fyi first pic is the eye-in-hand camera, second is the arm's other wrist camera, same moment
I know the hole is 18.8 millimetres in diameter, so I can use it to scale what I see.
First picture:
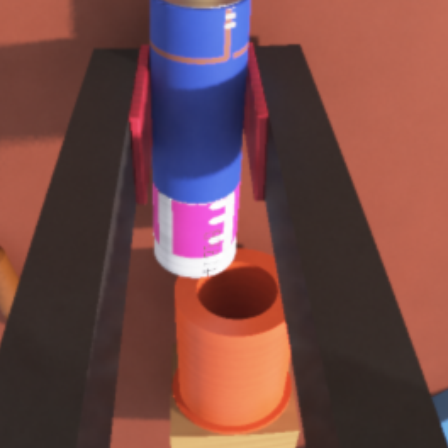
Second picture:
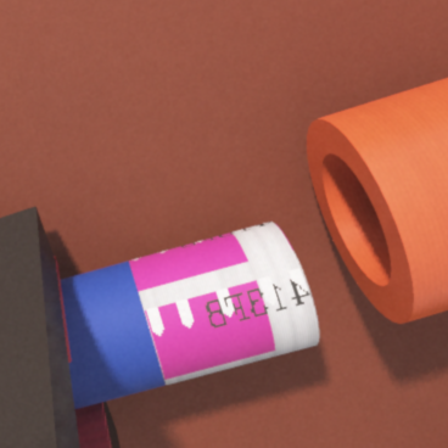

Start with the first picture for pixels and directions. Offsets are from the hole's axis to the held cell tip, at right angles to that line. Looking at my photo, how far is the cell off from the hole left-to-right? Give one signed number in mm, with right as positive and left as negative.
-9.9 mm
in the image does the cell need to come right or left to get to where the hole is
right
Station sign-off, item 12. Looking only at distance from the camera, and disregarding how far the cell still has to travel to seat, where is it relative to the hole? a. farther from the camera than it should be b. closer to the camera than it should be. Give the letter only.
a
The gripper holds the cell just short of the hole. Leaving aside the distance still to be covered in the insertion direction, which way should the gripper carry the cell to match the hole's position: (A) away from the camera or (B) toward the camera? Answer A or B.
B
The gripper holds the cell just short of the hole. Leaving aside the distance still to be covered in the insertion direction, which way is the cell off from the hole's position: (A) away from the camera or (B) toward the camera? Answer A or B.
A
